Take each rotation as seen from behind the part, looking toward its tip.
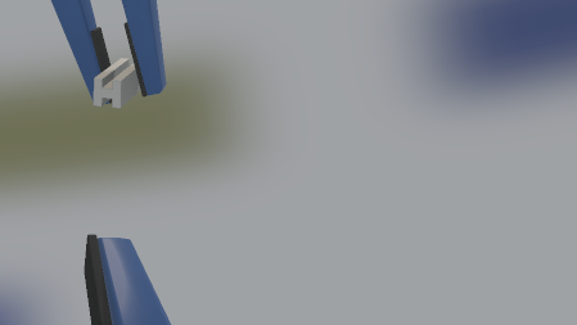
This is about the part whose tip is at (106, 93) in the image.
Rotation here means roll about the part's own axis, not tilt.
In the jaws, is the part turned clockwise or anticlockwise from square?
Anticlockwise
